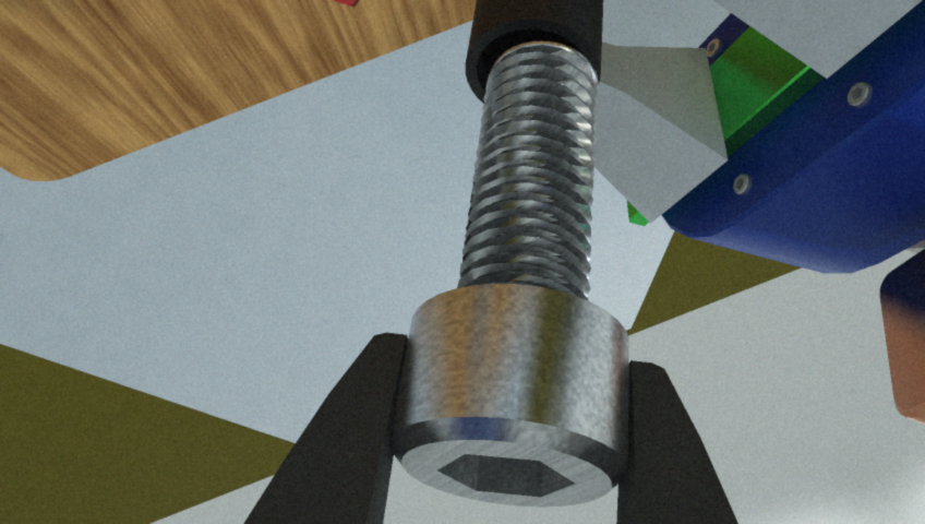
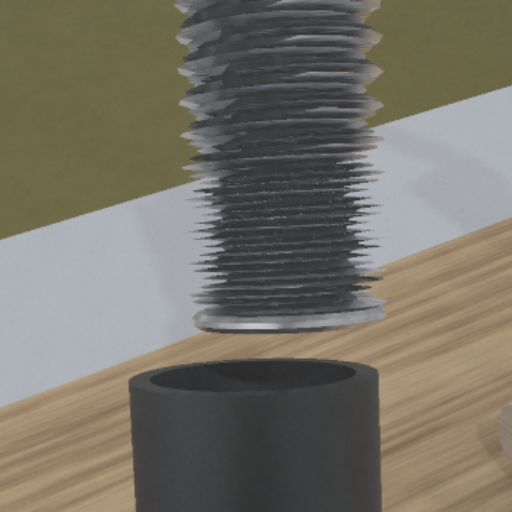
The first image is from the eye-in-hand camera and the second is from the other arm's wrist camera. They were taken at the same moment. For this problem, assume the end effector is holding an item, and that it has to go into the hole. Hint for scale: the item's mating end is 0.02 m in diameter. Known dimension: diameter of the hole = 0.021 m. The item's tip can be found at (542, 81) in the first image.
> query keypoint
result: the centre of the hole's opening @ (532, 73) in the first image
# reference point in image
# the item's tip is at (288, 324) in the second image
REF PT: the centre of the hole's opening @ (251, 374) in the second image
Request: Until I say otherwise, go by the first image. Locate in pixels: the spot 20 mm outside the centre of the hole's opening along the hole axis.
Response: (523, 155)
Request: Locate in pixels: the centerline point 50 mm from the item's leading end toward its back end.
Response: (519, 328)
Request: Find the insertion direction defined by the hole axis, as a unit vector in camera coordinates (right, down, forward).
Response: [0.12, -0.84, 0.53]
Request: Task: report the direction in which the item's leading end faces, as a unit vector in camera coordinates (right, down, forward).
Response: [0.12, -0.84, 0.53]
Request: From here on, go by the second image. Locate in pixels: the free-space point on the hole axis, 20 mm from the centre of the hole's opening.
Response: (243, 176)
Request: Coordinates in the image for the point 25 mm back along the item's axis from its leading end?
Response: (278, 69)
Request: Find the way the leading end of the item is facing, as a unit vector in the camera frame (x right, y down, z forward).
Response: [0.05, 0.99, 0.12]
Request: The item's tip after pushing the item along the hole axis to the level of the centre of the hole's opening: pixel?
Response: (289, 374)
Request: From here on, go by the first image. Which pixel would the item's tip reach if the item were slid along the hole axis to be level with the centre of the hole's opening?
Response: (544, 61)
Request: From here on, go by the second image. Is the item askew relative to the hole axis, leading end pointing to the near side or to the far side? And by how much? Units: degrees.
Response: 0°
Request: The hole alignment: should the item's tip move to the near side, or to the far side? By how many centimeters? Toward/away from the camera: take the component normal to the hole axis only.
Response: far side, 0.05 cm
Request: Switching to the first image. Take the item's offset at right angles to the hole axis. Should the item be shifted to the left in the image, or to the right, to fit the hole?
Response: It should be shifted to the left.
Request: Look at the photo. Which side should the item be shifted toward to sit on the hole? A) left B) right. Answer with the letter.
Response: A
